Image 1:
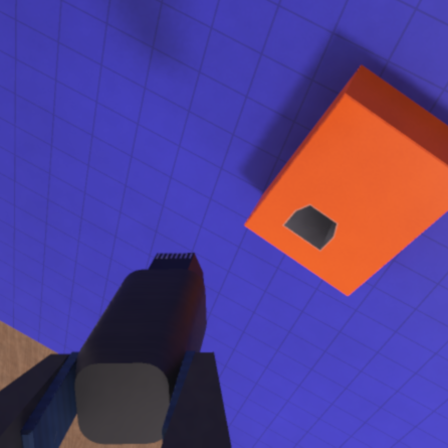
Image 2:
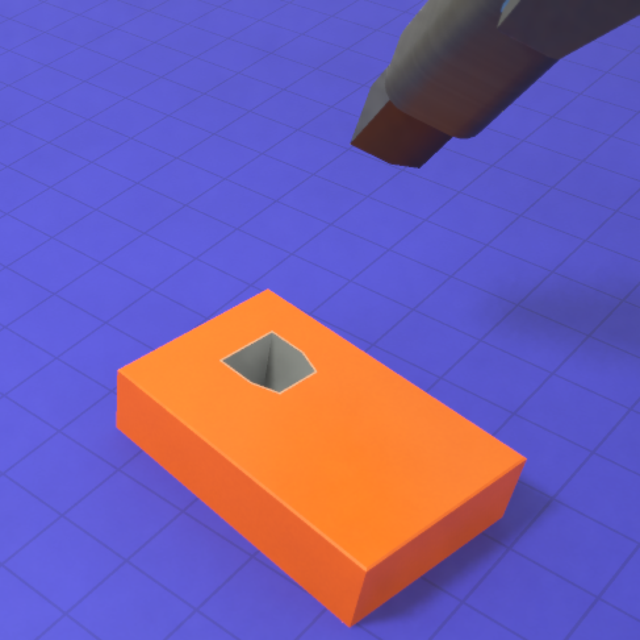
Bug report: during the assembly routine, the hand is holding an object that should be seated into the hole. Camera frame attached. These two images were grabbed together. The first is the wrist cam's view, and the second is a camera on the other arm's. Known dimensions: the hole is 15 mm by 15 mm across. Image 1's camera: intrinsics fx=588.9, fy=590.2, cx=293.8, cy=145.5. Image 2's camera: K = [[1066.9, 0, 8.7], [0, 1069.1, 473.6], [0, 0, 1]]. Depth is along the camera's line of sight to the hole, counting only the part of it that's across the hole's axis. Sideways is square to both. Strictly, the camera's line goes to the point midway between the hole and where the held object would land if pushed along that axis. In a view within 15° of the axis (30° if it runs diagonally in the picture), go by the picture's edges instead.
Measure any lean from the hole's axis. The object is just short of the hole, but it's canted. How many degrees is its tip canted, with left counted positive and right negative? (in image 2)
+21.3°
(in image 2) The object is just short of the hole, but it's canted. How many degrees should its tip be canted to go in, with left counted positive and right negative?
-21.3°
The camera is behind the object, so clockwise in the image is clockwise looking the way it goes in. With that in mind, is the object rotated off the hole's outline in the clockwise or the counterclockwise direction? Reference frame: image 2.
It's rotated off in the counterclockwise direction.
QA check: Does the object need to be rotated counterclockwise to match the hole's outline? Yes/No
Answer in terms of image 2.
No
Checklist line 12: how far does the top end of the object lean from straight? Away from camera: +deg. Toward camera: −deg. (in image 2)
-24.2°
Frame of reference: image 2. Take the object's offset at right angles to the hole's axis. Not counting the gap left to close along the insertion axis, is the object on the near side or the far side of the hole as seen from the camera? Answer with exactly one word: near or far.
far
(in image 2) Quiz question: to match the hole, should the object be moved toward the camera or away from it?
Toward it
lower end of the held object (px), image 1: (177, 277)
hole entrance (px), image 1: (312, 226)
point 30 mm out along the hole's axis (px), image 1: (279, 293)
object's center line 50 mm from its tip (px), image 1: (130, 387)
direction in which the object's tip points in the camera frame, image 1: [-0.01, -0.21, 0.98]
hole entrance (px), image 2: (271, 363)
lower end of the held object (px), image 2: (393, 131)
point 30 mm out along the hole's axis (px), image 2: (290, 247)
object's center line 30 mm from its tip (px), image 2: (485, 34)
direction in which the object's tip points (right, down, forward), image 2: [-0.18, 0.24, 0.95]
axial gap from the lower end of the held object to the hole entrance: 43.5 mm
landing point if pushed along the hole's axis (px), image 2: (354, 308)
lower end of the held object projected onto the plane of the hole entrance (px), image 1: (242, 182)
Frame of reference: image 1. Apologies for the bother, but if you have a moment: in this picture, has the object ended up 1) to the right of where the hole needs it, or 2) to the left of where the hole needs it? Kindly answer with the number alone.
2
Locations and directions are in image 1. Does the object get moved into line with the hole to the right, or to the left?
right
